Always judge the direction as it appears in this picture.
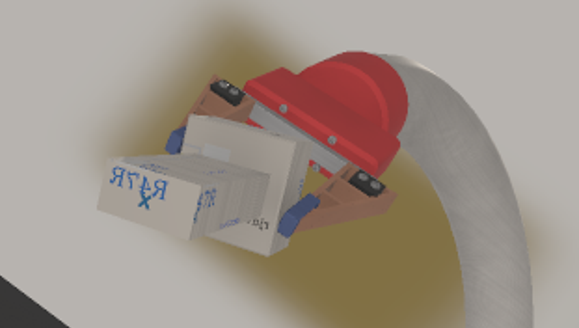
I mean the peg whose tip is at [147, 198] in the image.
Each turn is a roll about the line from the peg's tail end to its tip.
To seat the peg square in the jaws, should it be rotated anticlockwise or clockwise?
Clockwise
